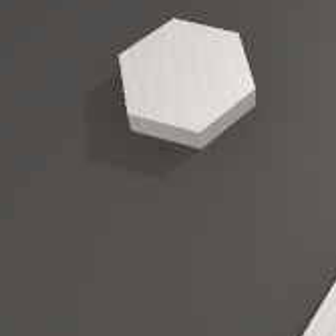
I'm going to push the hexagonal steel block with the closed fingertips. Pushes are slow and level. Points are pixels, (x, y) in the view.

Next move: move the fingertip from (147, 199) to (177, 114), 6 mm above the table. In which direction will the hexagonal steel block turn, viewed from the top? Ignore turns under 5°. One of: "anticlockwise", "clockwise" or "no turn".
no turn

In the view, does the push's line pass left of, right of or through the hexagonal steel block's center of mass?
Through it

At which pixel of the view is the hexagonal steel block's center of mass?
(186, 80)

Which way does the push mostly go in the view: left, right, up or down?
up
